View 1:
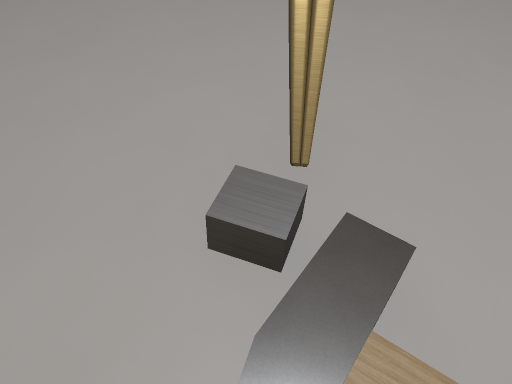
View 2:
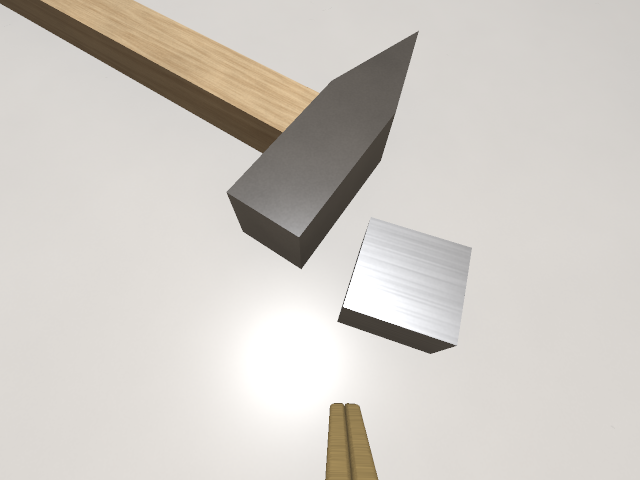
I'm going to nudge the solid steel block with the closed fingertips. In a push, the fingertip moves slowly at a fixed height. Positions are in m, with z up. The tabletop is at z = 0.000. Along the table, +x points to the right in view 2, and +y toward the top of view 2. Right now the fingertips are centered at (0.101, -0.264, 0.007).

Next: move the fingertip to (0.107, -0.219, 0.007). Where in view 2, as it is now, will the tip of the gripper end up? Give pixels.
(354, 270)

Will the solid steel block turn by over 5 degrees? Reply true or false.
true

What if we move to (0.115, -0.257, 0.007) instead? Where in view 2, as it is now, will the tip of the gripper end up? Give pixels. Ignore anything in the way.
(389, 390)

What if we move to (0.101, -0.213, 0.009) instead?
(339, 250)
